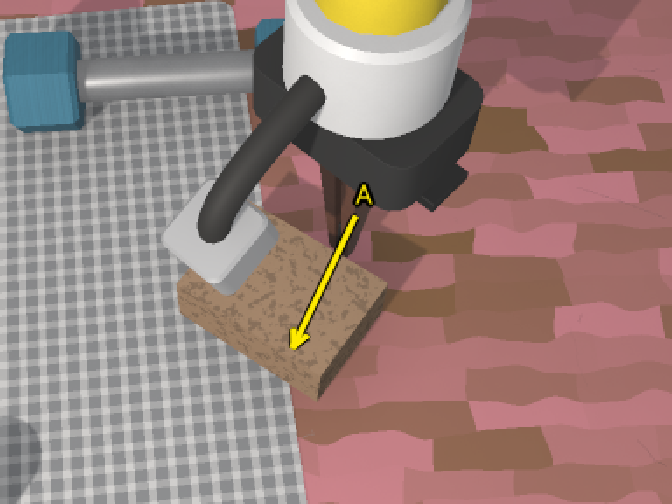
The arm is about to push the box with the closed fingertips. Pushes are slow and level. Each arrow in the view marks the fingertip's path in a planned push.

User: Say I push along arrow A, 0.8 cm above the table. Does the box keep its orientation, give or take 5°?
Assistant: No.
